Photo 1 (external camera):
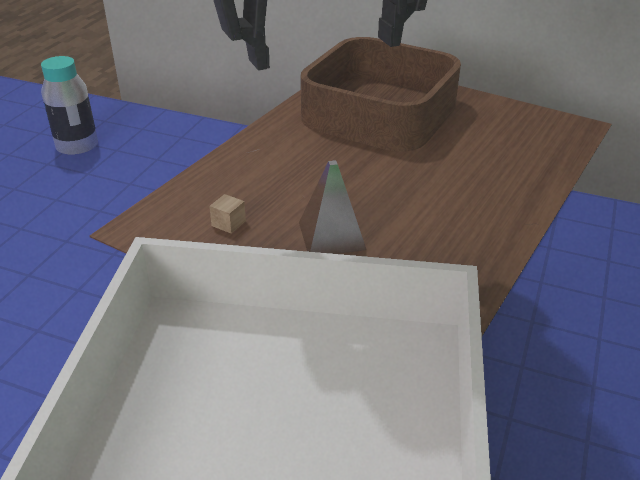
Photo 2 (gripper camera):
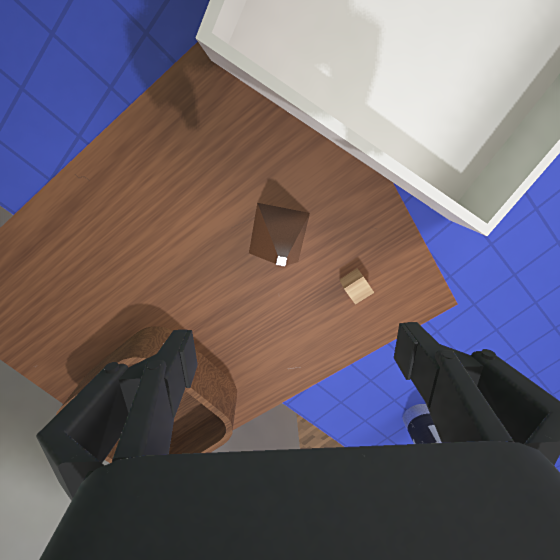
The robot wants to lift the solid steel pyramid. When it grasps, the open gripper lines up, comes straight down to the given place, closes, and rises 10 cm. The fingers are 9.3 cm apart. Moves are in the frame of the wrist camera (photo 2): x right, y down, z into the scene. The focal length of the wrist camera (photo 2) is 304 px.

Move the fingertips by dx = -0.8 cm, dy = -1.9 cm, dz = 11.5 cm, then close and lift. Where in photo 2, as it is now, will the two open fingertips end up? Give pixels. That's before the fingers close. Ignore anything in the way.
[224, 294] and [334, 291]

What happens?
The fingers miss it, and close on air.

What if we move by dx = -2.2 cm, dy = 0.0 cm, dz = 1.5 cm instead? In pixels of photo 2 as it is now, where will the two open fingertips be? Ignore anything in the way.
[161, 340] and [342, 334]

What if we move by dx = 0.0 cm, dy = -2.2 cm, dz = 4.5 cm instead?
[215, 295] and [368, 290]

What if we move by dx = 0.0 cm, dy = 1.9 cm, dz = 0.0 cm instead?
[195, 388] and [395, 381]

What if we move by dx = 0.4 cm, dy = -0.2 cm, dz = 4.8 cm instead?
[223, 327] and [373, 322]
